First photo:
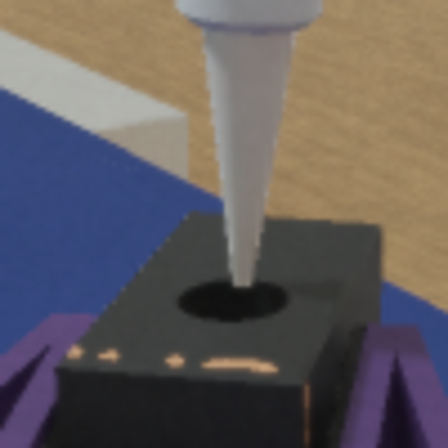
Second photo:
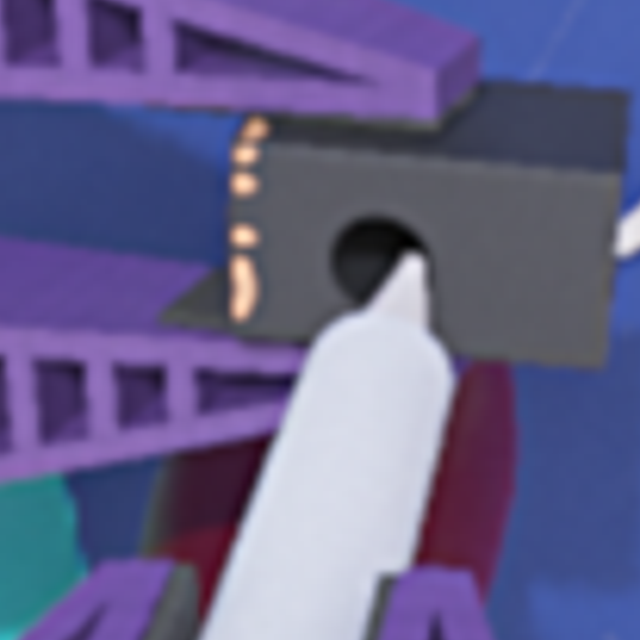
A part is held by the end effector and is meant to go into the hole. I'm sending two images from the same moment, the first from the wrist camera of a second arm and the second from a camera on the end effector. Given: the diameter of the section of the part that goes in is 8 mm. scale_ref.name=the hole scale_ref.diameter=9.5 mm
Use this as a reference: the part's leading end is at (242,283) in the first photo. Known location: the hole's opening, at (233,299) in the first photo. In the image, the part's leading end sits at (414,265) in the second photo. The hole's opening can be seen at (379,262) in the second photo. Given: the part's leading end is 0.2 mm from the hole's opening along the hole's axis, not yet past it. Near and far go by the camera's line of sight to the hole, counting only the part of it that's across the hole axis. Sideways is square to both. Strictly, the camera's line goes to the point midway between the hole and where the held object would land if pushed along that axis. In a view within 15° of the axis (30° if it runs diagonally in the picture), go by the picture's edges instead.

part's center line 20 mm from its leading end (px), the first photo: (248,59)
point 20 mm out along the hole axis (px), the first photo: (230,70)
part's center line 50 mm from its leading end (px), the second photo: (330,535)
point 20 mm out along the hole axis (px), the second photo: (345,346)
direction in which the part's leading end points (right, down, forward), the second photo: [0.05, -0.41, 0.91]
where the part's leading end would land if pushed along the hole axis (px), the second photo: (414,265)
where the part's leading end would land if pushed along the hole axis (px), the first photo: (242,285)
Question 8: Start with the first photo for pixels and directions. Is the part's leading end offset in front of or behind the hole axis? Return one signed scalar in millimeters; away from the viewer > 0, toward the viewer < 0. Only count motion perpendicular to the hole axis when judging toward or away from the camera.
3.2
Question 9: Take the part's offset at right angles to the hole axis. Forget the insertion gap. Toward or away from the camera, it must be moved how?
Toward the camera
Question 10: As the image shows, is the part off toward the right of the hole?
Yes
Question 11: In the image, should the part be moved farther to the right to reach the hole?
No
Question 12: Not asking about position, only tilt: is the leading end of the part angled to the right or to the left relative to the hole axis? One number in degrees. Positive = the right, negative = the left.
-2
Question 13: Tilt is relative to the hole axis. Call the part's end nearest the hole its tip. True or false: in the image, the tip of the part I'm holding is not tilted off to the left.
False
